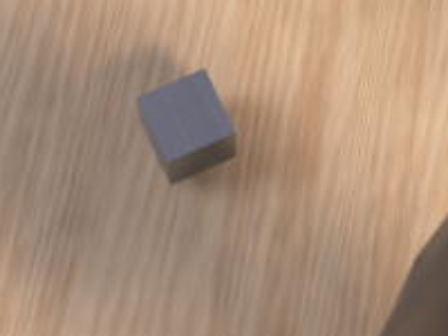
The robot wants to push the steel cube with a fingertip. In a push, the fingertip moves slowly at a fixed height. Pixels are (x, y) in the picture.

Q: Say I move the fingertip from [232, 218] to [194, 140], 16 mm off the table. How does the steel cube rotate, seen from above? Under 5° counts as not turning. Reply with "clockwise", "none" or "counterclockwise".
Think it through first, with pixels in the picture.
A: In the picture, it goes mostly up.
The center of mass is at [187, 127]. Projected to the push's height, it's at [186, 123].
The push's line passes through the center of mass.
Pushing up, through the center of mass, slides it with almost no turn.
Answer: none
